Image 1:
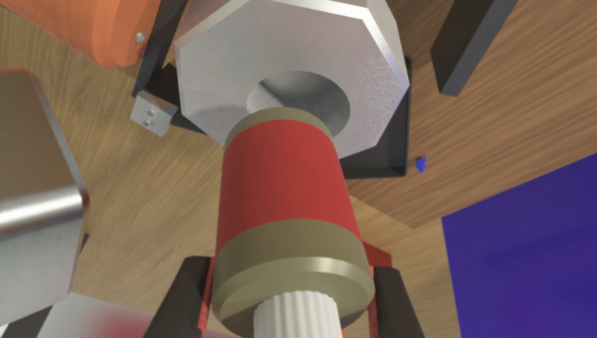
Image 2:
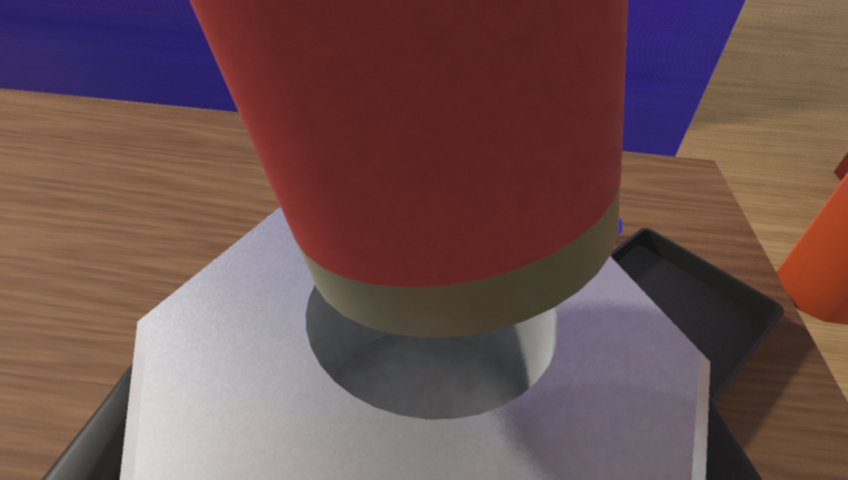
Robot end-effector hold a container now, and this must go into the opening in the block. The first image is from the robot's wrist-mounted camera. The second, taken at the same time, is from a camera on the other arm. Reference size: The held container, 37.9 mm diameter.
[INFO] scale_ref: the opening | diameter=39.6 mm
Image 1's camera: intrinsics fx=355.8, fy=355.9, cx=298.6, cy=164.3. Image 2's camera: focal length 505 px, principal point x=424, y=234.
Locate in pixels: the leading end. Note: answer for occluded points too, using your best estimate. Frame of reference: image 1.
x=279, y=150

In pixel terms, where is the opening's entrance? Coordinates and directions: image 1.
x=298, y=112

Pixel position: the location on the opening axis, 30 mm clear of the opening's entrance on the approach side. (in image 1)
x=294, y=176

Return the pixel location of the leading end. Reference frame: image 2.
x=459, y=233

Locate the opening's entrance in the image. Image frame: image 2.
x=432, y=306

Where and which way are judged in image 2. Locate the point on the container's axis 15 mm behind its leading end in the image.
x=438, y=126

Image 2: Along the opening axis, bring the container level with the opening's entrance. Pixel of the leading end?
x=448, y=332

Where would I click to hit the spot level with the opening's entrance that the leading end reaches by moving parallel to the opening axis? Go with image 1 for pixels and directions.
x=283, y=111

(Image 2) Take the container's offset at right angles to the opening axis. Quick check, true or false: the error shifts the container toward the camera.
True

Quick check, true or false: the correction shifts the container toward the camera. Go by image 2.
False

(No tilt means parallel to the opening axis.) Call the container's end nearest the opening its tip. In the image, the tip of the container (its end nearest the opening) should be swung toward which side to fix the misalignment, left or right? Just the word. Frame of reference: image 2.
left

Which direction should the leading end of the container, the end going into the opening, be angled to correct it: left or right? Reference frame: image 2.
left
